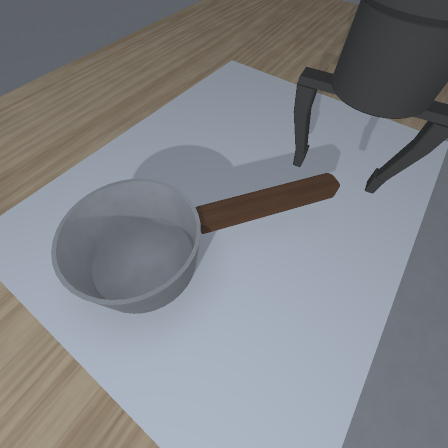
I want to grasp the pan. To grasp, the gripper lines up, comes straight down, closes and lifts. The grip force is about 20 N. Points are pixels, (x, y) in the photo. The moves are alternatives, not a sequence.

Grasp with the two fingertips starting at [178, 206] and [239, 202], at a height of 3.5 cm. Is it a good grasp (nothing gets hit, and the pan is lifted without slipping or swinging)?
No.

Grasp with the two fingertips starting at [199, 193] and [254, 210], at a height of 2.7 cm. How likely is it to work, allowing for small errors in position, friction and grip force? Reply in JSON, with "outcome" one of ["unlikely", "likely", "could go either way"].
{"outcome": "unlikely"}

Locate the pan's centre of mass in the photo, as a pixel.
[151, 246]
